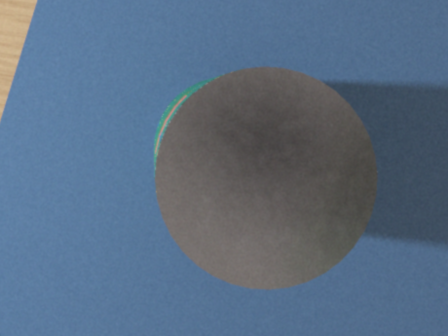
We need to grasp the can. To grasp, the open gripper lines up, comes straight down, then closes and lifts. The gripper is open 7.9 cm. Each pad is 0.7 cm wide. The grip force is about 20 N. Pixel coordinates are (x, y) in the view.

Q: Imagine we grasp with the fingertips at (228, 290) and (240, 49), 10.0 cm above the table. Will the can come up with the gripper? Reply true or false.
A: true
